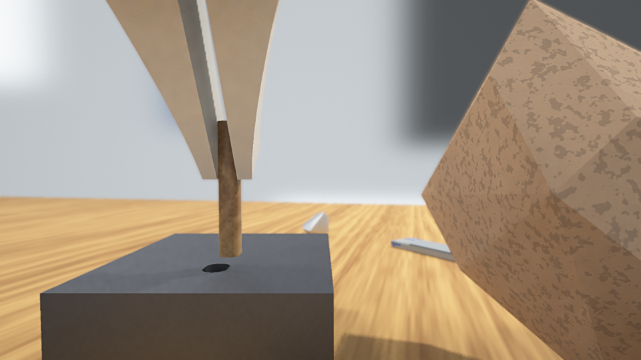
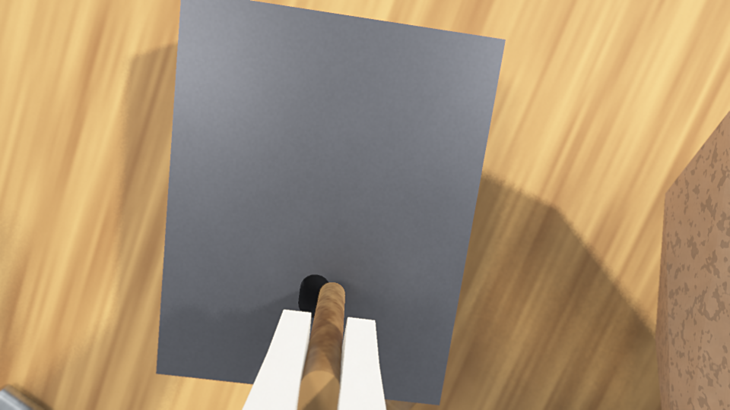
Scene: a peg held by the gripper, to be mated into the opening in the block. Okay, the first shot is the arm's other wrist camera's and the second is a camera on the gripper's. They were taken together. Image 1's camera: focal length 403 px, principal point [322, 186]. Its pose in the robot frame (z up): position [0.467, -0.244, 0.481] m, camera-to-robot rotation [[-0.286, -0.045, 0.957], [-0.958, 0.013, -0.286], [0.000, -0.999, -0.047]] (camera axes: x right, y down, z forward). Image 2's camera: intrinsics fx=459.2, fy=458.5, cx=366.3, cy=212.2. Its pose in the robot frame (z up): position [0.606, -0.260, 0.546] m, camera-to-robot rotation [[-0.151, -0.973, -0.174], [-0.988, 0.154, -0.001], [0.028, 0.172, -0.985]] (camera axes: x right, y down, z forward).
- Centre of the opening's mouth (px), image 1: [216, 267]
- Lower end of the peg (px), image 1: [230, 254]
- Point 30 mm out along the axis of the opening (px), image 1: [214, 152]
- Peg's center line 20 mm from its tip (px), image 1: [229, 177]
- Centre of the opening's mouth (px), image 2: [314, 296]
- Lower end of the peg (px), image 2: [331, 302]
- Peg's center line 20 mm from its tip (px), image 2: [325, 348]
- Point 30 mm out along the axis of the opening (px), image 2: [296, 369]
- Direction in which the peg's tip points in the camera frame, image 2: [-0.03, -0.17, 0.98]
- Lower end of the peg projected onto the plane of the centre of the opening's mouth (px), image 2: [332, 296]
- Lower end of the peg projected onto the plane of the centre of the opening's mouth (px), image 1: [230, 267]
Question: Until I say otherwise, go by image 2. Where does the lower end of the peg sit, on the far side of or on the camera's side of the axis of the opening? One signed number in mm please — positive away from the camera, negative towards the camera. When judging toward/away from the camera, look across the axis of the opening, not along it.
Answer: -0.7
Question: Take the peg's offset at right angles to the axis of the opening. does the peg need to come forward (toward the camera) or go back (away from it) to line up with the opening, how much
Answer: back, 0.7 mm
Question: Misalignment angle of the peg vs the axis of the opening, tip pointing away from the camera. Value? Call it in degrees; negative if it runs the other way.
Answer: 0.0
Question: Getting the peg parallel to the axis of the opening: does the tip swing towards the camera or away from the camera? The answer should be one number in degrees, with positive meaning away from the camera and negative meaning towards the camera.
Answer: 0.0
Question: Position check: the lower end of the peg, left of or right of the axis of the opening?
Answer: Right
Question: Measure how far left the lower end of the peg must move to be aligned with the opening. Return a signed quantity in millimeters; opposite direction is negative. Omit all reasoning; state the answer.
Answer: 3.6
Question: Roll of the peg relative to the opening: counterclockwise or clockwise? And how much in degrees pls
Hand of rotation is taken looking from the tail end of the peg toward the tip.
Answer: 0.0°
